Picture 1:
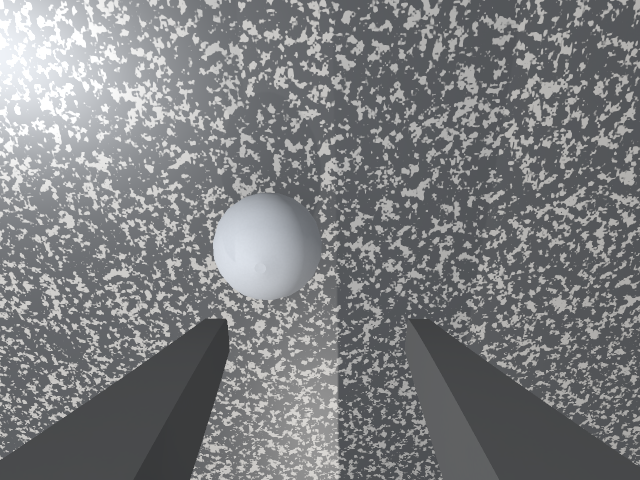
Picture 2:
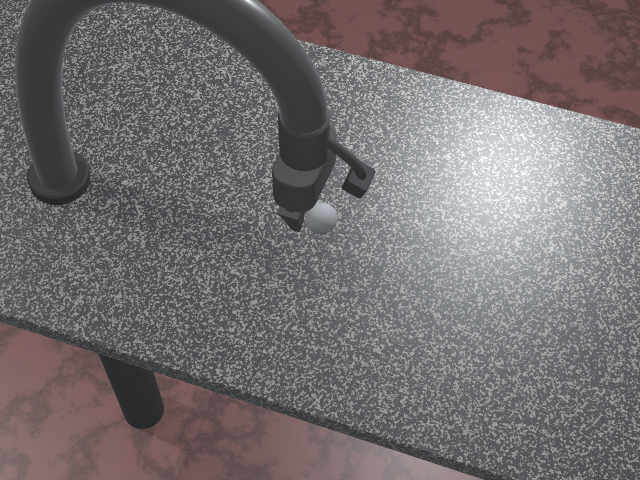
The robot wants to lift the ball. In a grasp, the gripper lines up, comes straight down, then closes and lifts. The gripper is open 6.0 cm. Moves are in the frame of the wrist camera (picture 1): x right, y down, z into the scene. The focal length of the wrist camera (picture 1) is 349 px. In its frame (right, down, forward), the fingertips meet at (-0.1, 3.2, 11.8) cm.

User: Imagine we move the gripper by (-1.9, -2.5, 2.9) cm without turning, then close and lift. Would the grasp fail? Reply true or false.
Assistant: false
